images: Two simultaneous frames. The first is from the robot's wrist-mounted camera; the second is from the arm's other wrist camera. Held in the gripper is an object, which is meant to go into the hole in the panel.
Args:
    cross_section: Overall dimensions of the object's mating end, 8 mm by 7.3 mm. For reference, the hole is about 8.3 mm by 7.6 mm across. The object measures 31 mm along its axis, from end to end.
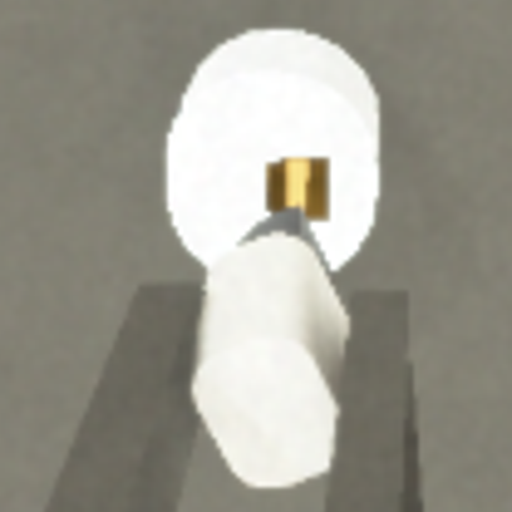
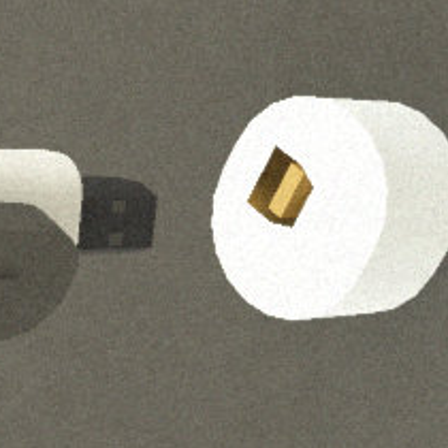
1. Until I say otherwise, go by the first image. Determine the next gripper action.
Tilt the object's rear end 3° left, pivoting on its leading end. Roll it 24° clockwise, as seen from its rear end. Shift the object 4 mm away from the camera. Then slide it straight in.
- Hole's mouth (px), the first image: [296, 188]
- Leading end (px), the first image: [283, 249]
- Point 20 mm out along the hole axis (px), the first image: [282, 268]
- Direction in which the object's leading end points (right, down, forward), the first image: [-0.14, -0.34, 0.93]
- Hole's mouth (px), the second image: [281, 190]
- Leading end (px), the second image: [134, 216]
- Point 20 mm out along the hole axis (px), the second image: [165, 191]
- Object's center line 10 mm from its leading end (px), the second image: [64, 217]
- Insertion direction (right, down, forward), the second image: [0.79, -0.02, 0.61]
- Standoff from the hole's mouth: 23 mm
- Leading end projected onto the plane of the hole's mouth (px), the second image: [266, 214]
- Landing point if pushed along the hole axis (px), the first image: [299, 160]
